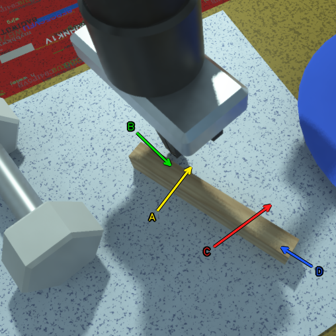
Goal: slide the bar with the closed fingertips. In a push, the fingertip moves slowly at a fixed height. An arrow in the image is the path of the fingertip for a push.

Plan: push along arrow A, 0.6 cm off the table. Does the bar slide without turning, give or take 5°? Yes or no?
No

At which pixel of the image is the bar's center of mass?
(209, 200)
